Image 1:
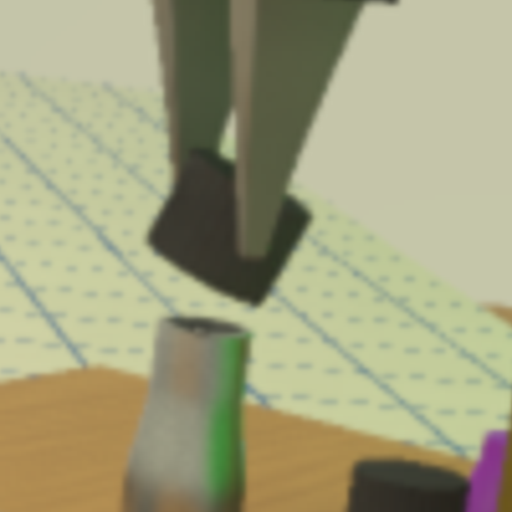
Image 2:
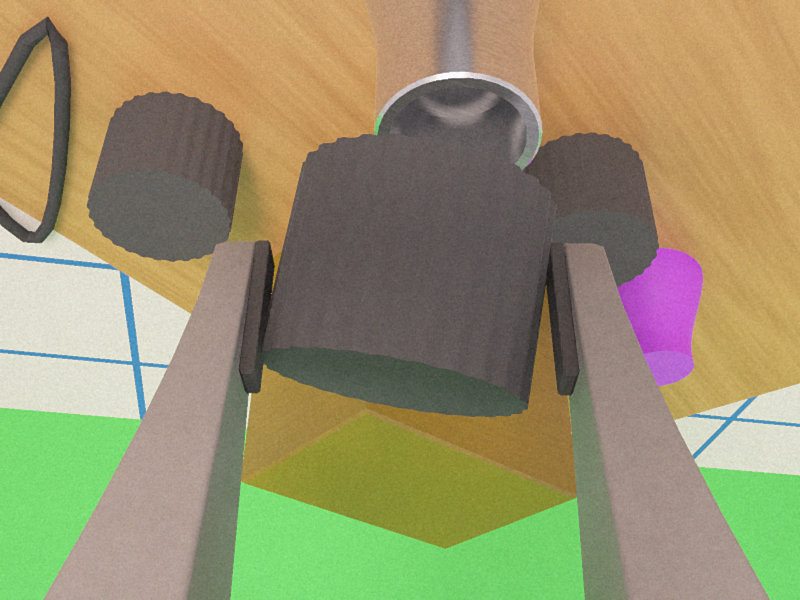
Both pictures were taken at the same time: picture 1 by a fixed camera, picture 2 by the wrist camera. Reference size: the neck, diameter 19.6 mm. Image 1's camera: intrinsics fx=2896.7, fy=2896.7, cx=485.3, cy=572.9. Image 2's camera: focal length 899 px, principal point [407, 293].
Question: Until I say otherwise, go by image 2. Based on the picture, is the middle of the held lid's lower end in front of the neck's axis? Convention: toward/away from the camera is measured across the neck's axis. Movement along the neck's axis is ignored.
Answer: yes

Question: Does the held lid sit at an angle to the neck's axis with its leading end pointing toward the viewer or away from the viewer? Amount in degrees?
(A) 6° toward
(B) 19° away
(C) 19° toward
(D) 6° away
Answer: C

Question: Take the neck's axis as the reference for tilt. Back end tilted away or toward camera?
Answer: away

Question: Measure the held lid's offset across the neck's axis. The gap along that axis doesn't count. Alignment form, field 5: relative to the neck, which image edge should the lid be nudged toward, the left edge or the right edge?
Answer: Right edge

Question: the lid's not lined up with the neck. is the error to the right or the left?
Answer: to the left

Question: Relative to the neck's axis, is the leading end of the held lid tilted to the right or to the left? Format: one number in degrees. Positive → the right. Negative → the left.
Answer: +11

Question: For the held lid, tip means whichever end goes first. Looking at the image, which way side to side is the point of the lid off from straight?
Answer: Right
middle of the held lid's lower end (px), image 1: [204, 271]
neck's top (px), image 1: [205, 324]
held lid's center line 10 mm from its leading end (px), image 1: [228, 228]
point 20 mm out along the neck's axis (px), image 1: [217, 227]
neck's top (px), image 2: [457, 140]
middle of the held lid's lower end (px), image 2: [428, 195]
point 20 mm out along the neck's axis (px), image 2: [463, 278]
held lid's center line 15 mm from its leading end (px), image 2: [402, 330]
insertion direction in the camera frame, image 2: [0.01, -0.81, 0.59]
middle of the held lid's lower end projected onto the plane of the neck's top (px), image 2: [427, 119]
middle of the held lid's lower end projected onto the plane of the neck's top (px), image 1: [196, 327]
